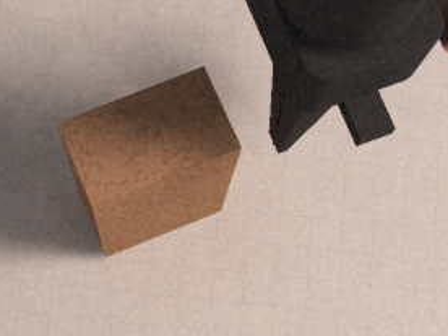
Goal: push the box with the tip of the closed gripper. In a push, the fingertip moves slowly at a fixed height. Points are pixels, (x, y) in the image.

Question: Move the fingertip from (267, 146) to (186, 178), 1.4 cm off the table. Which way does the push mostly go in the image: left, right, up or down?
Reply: left

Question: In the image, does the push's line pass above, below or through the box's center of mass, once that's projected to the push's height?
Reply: Through it

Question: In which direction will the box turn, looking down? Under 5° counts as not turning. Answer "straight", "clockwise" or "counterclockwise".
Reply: straight
